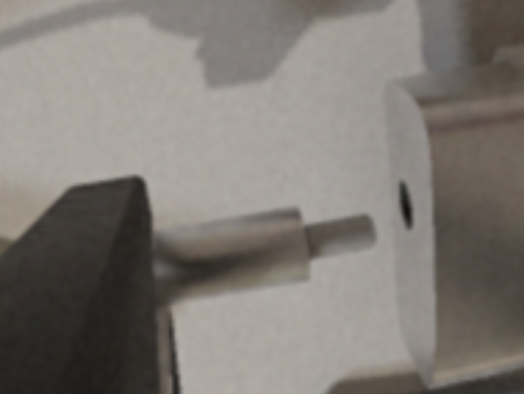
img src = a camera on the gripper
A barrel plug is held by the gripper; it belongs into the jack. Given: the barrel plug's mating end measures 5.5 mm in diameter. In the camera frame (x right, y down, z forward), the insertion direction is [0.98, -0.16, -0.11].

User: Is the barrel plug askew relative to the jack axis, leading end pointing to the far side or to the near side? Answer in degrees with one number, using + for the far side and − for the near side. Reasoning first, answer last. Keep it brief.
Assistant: If it were straight, the barrel plug would be seen about 79° from end-on
It's seen about 78° from end-on
Its back end leans 79 - 78 = 1° to the near side, so its leading end points to the far side
So: 1

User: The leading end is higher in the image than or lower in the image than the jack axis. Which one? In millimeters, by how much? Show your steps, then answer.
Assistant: Leading end at (373, 230), jack at (405, 205)
Gap along the axis ≈ 7.9 mm
Pushed straight in, it lands at (422, 221)
Its miss has a component of 18.2 px toward the bottom of the picture
Scale that way ≈ 6.34 px/mm
Offset = 18.2 / 6.34 = 2.9 mm
So: Lower, 2.9 mm

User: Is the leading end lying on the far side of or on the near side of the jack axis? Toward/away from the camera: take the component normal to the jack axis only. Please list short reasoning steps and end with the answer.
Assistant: Leading end at (373, 230), jack at (405, 205)
Gap along the axis ≈ 7.9 mm
Pushed straight in, it lands at (422, 221)
Its miss has a component of 13.7 px to the near side
Scale that way ≈ 1.55 px/mm
Offset = 13.7 / 1.55 = 8.8 mm
So: Near side
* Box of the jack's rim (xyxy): [400, 188, 410, 222]
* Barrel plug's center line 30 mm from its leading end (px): (178, 264)
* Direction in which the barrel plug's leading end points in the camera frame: [0.98, -0.17, -0.10]
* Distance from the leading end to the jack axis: 9.3 mm
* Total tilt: 1°
